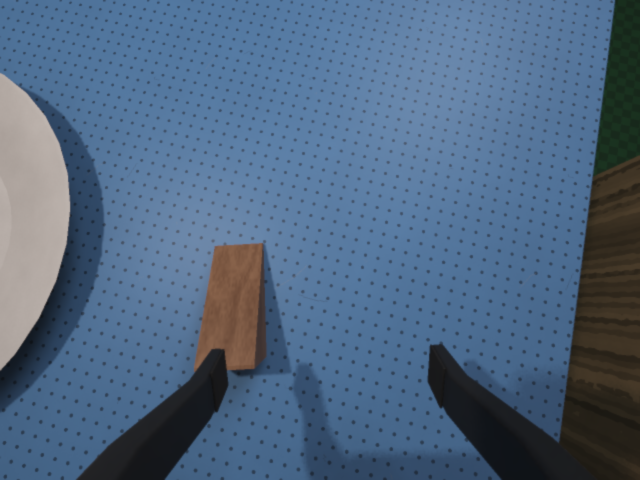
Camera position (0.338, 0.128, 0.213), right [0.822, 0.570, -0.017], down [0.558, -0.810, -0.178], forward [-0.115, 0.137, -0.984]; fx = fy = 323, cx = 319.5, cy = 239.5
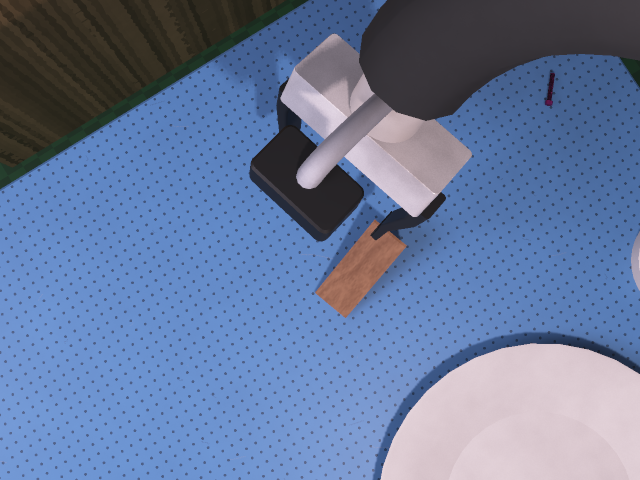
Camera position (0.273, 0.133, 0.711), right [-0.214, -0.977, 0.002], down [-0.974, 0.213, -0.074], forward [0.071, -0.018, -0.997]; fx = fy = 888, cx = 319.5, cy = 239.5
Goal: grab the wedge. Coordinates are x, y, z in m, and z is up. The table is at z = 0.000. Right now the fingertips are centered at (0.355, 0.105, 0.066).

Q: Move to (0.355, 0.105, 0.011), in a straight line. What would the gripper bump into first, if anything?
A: The wedge

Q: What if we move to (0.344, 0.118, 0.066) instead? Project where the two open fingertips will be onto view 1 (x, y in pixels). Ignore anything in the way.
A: (225, 327) and (423, 322)

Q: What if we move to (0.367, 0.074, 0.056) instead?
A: (210, 438) and (406, 435)
